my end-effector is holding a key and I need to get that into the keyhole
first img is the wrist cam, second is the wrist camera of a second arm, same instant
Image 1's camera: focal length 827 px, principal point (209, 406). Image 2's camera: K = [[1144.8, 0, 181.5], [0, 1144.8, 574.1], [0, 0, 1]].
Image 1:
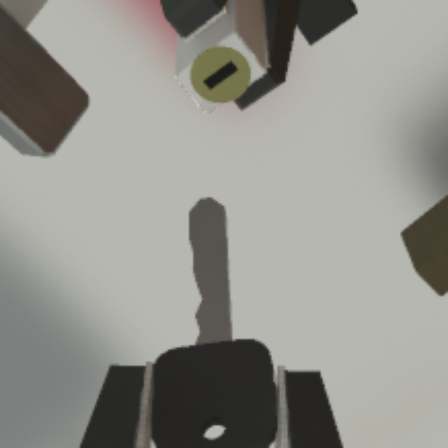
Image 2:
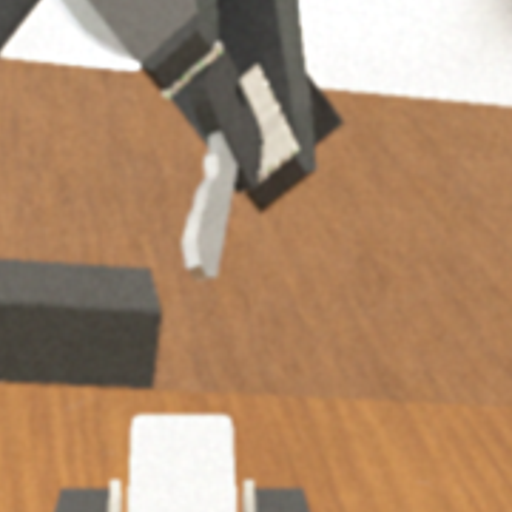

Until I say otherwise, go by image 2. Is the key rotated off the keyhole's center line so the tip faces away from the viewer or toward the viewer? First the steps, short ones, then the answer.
Tip at (197, 272)
50 mm back along its center line: (232, 100)
If it were straight, that would be at (194, 117)
The difference has a component of 18.2 px toward the viewer
At about 5.73 px/mm, that's 18.2 / 5.73 = 3.2 mm
Its rear end leans asin(3.2 / 50) = 4° that way, so its tip points away from the viewer
Final answer: away
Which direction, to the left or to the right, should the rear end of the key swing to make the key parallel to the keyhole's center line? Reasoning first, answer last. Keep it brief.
Tip at (197, 272)
50 mm back along its center line: (232, 100)
If it were straight, that would be at (194, 117)
The difference has a component of 37.5 px to the right
At about 5.81 px/mm, that's 37.5 / 5.81 = 6.5 mm
Its rear end leans asin(6.5 / 50) = 7° that way, so its tip points to the left
Final answer: left
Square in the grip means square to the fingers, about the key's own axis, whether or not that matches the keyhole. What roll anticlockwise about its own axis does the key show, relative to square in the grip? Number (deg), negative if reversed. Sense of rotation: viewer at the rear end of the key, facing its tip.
+12
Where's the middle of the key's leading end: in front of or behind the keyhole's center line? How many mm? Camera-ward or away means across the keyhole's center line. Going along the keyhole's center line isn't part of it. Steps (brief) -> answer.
Image 2: tip at (197, 272), keyhole at (182, 468)
Image 1: tip at (206, 201), keyhole at (220, 75)
Let g be the gap along the axis, d the offset away from image 2's camera, and s the offset to the right in image 2
s ≈ 2.2 mm
In image 2 it looks 28.0 mm out along the axis: 0.65 g - 0.76 d + 0.01 s = 28.0
In image 1 it looks -3.0 mm across the axis (right is positive): 0.81 d + 0.58 s = -3.0
Solving: g = 36.9 mm, d = -5.3 mm
Final answer: 5.3 mm in front
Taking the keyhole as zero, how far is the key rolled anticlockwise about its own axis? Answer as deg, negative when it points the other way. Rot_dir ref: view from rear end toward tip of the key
-27
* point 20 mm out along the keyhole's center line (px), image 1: (221, 129)
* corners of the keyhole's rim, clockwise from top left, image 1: (202, 81), (231, 60), (238, 69), (210, 90)
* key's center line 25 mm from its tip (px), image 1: (210, 306)
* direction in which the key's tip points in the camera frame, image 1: [-0.03, -0.86, 0.50]
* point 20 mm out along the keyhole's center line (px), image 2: (182, 372)
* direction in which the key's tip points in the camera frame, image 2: [-0.13, 0.76, -0.64]
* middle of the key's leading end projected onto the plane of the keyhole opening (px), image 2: (199, 435)
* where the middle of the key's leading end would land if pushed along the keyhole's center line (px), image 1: (207, 96)
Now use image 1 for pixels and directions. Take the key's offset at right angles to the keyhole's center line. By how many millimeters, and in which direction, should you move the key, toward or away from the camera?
4.9 mm toward the camera
